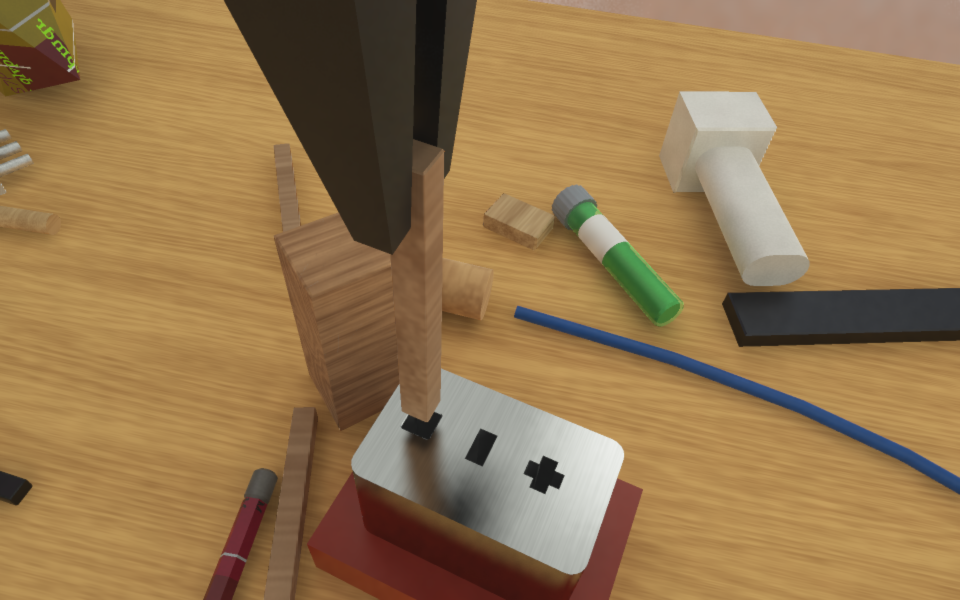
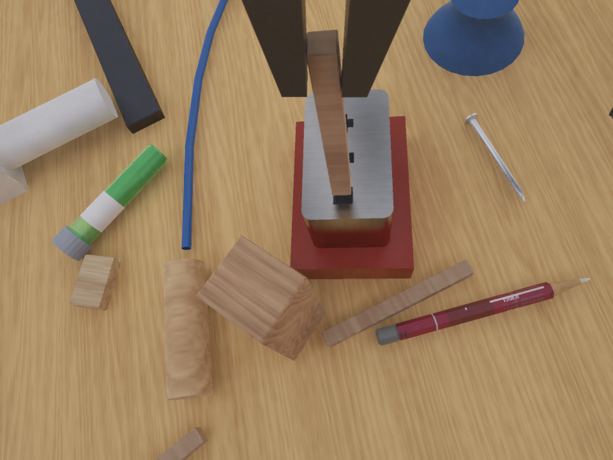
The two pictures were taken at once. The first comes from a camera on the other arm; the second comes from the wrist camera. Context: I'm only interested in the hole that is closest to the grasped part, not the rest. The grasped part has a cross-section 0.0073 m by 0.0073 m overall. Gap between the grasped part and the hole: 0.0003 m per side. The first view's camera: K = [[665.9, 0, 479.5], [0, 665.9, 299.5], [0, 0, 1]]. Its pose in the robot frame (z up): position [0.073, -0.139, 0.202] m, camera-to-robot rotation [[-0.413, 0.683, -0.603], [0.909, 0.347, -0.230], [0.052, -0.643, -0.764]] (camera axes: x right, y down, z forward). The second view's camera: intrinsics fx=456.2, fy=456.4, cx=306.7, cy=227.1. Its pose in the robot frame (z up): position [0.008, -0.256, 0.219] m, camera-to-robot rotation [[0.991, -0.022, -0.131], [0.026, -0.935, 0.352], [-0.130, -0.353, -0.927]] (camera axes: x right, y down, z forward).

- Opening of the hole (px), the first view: (421, 420)
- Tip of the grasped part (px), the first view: (421, 405)
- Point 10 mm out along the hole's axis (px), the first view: (421, 399)
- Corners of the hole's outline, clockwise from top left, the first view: (415, 402), (442, 414), (428, 439), (400, 427)
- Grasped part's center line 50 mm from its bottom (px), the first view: (417, 265)
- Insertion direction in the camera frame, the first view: [-0.05, 0.64, 0.76]
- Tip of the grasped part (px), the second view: (341, 186)
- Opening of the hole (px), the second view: (342, 194)
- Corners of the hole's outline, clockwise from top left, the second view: (332, 186), (352, 185), (352, 203), (332, 204)
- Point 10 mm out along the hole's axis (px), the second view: (341, 183)
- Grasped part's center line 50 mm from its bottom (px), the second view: (330, 108)
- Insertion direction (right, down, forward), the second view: [0.13, 0.35, 0.93]
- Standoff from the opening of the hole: 7.2 mm
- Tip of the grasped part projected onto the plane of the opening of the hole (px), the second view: (342, 194)
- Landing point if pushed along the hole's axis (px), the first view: (421, 420)
